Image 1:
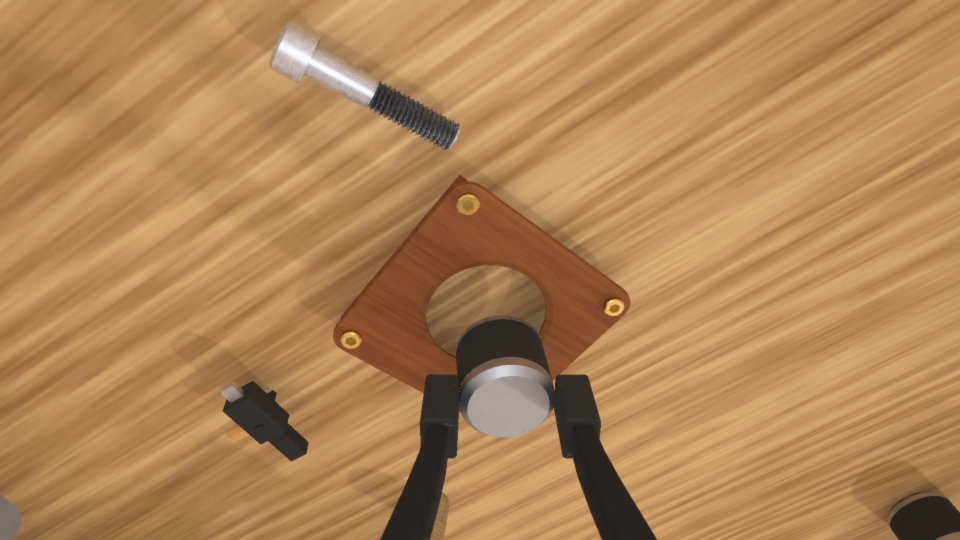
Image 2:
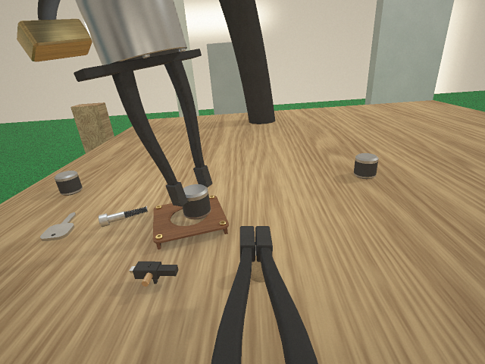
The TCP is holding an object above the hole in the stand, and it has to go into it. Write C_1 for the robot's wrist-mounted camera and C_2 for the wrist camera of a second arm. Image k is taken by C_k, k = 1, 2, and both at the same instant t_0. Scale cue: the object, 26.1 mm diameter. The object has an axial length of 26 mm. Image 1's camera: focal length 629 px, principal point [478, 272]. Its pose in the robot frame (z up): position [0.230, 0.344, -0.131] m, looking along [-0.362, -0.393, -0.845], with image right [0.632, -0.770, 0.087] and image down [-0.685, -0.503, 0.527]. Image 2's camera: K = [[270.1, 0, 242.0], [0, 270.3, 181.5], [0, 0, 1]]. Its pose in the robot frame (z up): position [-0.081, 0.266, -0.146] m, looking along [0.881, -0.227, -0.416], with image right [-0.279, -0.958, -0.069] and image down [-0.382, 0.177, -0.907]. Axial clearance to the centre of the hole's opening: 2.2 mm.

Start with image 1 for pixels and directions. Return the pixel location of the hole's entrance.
[486, 318]
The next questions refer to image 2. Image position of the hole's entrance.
[188, 214]
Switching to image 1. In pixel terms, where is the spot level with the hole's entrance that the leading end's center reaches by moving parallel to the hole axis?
[497, 342]
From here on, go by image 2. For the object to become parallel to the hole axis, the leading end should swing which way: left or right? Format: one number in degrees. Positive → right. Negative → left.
-1
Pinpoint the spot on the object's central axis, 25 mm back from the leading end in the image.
[193, 190]
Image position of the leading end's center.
[197, 213]
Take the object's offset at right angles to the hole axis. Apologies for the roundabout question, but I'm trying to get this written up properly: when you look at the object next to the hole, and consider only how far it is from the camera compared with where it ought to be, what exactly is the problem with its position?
It's too close to the camera
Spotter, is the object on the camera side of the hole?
Yes
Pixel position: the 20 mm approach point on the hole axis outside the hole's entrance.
[185, 196]
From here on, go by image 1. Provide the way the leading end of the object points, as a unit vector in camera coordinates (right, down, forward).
[-0.08, -0.52, 0.85]
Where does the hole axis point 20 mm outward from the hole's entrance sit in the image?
[494, 362]
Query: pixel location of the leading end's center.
[498, 346]
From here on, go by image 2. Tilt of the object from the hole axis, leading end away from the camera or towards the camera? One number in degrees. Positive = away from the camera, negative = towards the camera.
0
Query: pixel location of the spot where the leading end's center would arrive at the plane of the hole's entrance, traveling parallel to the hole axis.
[198, 215]
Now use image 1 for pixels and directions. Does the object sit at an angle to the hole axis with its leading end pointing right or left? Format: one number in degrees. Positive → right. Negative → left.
0
